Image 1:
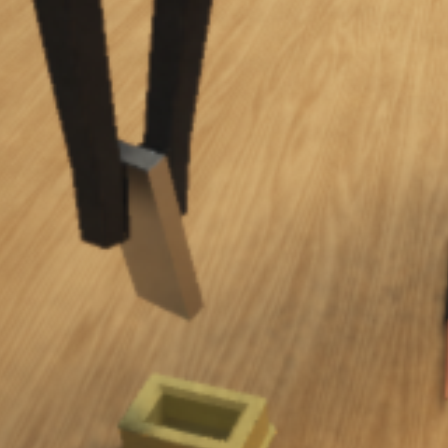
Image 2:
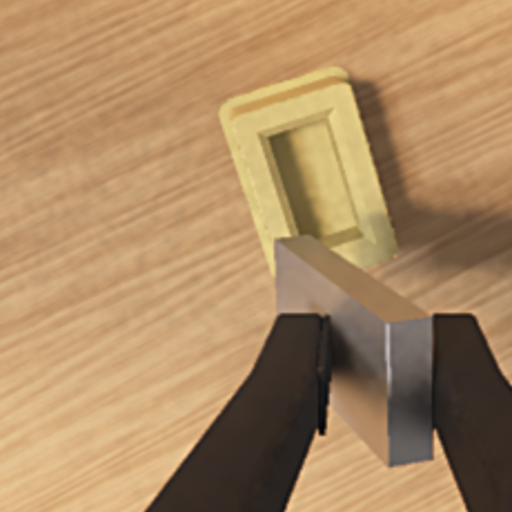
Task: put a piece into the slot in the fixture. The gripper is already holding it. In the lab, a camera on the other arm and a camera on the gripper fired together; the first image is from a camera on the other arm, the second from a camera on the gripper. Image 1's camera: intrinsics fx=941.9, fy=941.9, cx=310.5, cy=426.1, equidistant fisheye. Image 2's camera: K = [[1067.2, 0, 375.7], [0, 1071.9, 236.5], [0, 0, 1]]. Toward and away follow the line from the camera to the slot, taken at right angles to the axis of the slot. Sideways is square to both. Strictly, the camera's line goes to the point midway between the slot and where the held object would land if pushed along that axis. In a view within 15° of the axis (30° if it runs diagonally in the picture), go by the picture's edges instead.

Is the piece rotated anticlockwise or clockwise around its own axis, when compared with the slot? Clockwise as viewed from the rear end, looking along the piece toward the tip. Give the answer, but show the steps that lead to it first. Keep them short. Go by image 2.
Across its tip, its midline runs from (275, 293) to (310, 289)
Matched to the slot, that would run from (276, 298) to (309, 284)
So it's rolled about 16° clockwise
Final answer: Clockwise

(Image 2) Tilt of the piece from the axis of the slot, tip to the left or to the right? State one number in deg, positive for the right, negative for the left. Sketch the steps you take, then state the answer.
Tip at (292, 291)
50 mm back along its center line: (384, 370)
If it were straight, that would be at (331, 390)
The difference has a component of 55.8 px to the right
At about 6.48 px/mm, that's 55.8 / 6.48 = 8.6 mm
Its rear end leans asin(8.6 / 50) = 10° that way, so its tip points to the left
Final answer: -10

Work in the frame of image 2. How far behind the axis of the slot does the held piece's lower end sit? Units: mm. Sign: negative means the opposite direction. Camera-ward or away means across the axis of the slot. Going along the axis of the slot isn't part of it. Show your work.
Image 2: tip at (292, 291), slot at (318, 189)
Image 1: tip at (170, 301), slot at (192, 412)
Let g be the gap along the axis, d the offset away from image 2's camera, and s the offset to the right in image 2
s ≈ -14.6 mm
In image 2 it looks 14.0 mm out along the axis: 0.26 g + 0.96 d + 0.11 s = 14.0
In image 1 it looks 35.6 mm out along the axis: 0.72 g + 0.26 d - 0.64 s = 35.6
Solving: g = 33.9 mm, d = 7.1 mm
Final answer: 7.1
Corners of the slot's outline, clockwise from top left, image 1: (161, 388), (242, 407), (225, 437), (142, 417)
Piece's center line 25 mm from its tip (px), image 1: (153, 245)
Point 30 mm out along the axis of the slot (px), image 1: (180, 342)
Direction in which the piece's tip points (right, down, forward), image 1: [0.09, 0.57, 0.82]
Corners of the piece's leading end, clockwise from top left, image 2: (273, 237), (308, 234), (312, 343), (277, 347)
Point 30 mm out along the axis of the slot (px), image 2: (339, 221)
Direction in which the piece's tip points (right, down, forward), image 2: [-0.36, -0.20, 0.91]
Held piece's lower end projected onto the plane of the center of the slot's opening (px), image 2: (275, 246)
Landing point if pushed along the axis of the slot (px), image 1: (183, 380)

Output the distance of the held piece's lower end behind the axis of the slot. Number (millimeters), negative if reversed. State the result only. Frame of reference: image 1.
16.2
